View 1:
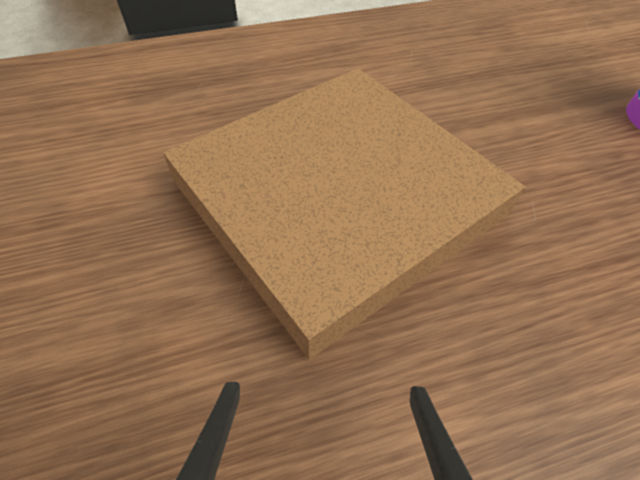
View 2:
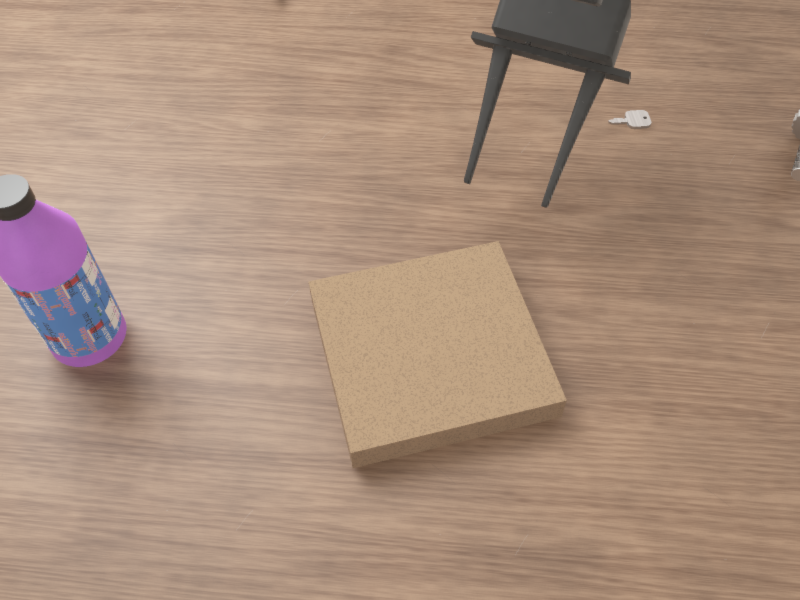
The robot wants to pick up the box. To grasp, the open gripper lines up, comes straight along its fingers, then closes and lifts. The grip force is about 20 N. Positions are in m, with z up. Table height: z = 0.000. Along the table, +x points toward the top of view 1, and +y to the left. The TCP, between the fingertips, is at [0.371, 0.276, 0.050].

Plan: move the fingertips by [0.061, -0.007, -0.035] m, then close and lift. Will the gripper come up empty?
Yes.

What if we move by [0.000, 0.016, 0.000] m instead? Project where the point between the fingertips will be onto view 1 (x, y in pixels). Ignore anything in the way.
[282, 392]
